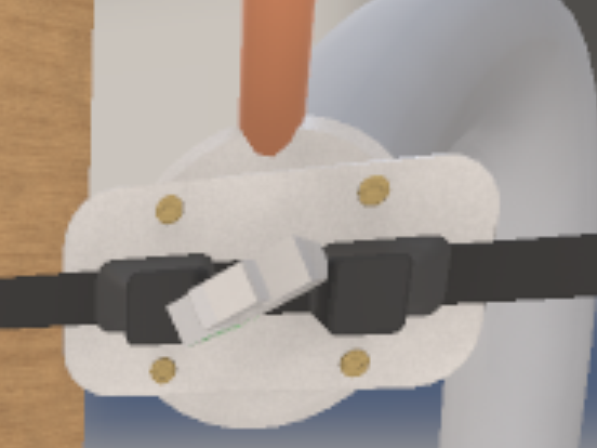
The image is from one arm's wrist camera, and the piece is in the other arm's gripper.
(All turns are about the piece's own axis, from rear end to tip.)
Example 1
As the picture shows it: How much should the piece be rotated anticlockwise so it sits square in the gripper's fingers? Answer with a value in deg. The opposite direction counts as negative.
-27
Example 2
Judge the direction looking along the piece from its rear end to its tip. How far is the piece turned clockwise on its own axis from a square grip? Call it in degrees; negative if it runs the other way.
27
